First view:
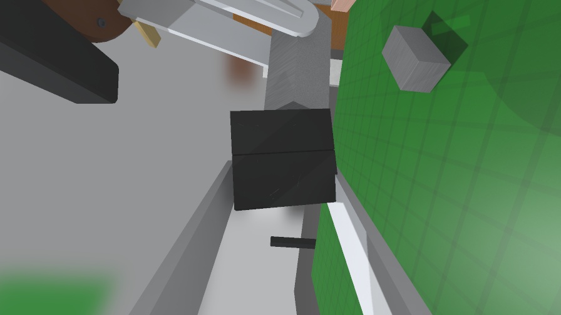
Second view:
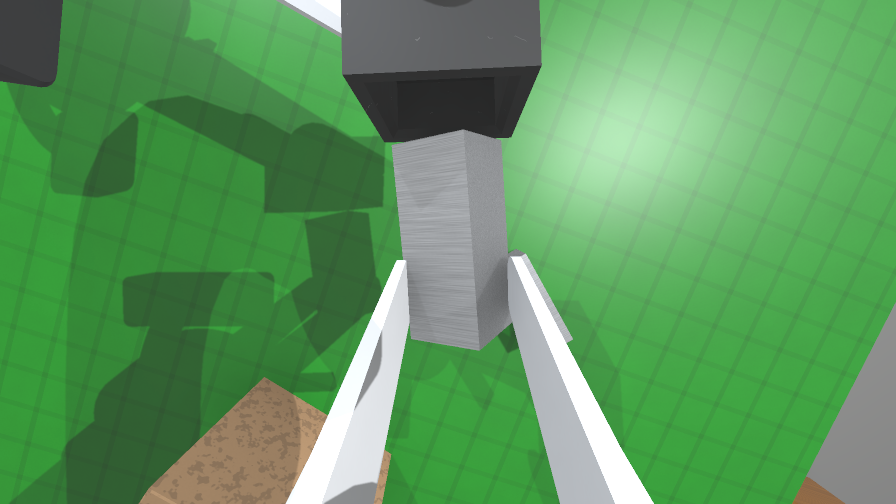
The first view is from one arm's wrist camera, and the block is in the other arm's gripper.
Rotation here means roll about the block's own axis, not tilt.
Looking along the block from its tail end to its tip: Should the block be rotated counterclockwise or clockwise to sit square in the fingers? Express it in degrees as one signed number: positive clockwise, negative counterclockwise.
31
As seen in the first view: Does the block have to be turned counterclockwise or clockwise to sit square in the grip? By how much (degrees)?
Counterclockwise, 31 degrees
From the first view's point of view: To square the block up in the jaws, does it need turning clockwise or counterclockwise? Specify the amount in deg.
Counterclockwise, 31 degrees
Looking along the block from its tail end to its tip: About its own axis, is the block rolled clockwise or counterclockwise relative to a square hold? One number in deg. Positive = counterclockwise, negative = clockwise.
31
